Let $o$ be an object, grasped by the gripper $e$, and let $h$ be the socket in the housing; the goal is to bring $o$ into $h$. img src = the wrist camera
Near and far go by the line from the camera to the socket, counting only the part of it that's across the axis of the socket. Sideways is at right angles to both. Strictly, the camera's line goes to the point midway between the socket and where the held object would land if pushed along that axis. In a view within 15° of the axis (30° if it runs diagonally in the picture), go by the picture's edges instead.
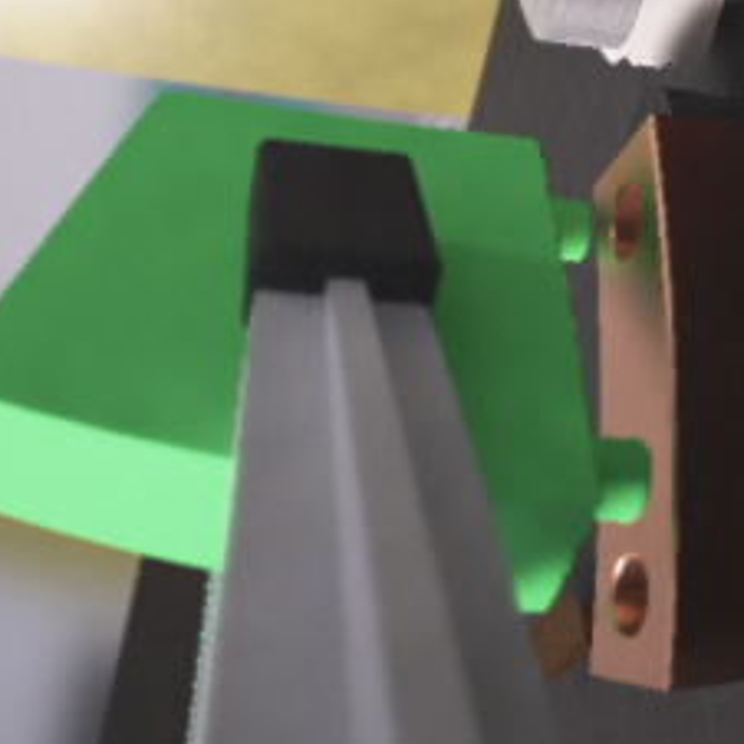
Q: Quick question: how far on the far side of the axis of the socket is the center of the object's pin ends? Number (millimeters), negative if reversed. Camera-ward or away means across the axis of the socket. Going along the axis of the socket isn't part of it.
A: 1.9
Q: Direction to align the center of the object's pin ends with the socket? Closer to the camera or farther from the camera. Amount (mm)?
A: Closer, 1.9 mm
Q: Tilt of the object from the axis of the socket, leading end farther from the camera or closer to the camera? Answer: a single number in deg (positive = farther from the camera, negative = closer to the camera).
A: -6
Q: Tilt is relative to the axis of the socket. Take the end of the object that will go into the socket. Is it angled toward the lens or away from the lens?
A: Toward the lens
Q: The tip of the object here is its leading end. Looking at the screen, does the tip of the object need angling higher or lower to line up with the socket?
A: Higher
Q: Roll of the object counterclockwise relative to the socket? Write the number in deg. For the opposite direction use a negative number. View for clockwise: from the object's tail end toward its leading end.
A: 34
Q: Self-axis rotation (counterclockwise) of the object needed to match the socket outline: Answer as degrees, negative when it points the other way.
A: -34
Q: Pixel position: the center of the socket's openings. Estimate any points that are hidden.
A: x=632, y=400
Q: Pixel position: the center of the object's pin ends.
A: x=609, y=334
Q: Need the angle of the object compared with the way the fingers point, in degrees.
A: 101 degrees
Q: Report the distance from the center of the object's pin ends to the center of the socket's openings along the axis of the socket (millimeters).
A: 2.8 mm
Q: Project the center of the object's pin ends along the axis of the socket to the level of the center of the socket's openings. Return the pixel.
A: x=631, y=335
